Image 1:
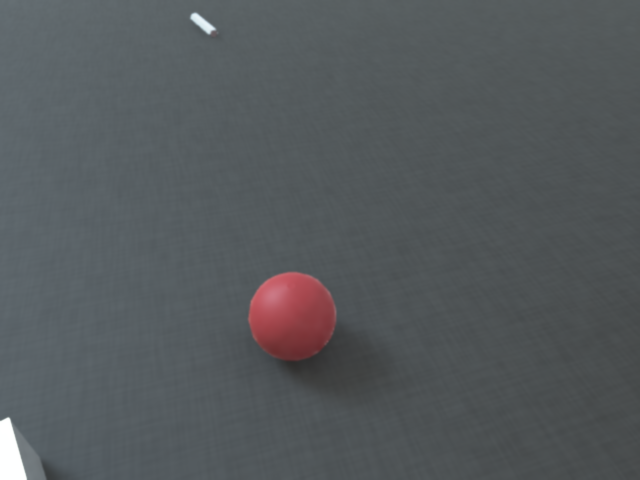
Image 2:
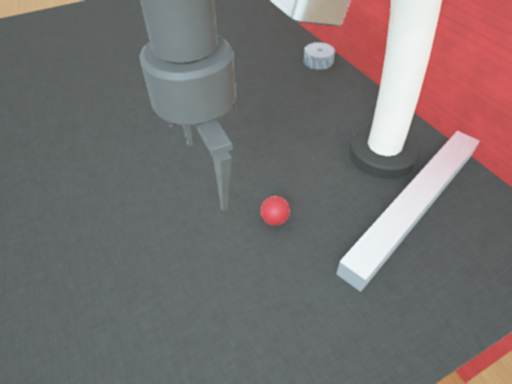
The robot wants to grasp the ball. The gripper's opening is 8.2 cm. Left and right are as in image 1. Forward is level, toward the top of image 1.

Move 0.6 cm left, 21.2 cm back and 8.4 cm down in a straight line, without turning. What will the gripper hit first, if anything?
Nothing
